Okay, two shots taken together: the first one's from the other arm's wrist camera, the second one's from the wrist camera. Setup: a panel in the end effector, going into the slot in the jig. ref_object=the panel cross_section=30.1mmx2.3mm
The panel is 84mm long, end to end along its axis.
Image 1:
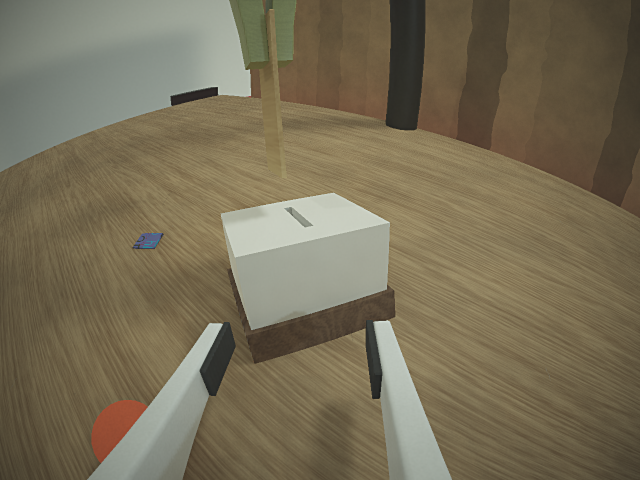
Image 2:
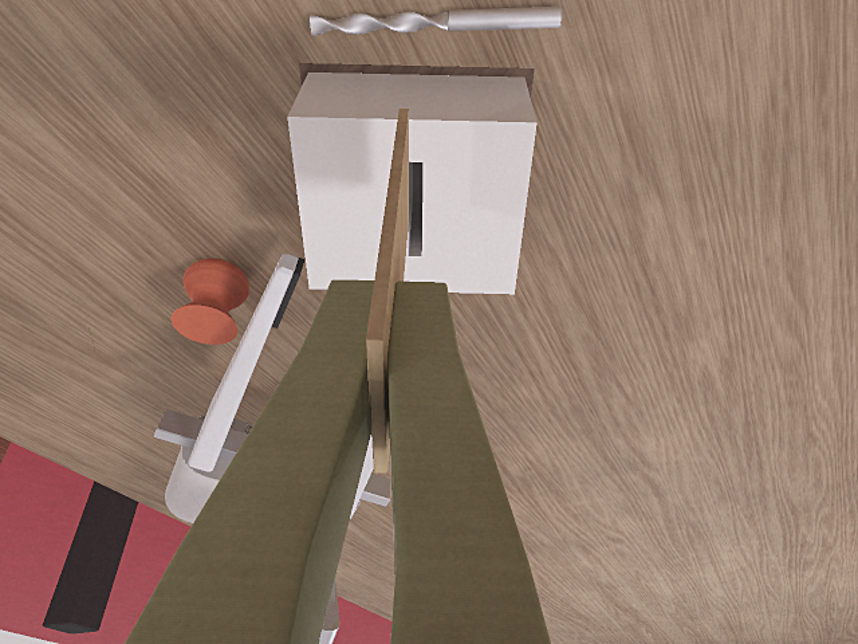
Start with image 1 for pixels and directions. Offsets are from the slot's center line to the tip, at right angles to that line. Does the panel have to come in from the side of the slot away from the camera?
Yes
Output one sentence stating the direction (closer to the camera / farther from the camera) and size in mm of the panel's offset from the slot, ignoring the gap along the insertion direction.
The panel is 22.0 mm farther from the camera.
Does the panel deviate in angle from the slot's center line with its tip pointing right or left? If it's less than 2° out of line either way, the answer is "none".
none
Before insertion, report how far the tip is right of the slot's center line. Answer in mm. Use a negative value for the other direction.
-8.4
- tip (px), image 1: x=276, y=173
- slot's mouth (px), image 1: x=297, y=216
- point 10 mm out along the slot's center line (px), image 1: x=295, y=196
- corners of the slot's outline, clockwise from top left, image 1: x=283, y=208, x=291, y=206, x=313, y=225, x=304, y=227
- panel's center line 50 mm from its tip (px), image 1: x=268, y=80
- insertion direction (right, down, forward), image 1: [0.06, 0.91, 0.41]
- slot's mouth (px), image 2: x=415, y=211
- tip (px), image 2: x=404, y=166
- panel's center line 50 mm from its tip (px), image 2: x=391, y=282
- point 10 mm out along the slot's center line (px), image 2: x=414, y=229
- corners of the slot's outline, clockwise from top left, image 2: x=408, y=161, x=423, y=162, x=421, y=256, x=408, y=255
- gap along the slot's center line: 17.7 mm
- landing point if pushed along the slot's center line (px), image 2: x=407, y=137
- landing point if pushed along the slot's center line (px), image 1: x=279, y=204
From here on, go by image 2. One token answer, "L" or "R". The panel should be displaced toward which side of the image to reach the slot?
R
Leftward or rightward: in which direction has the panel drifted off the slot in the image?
Leftward
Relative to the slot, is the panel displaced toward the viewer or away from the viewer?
Toward the viewer
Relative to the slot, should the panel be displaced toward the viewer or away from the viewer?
Away from the viewer
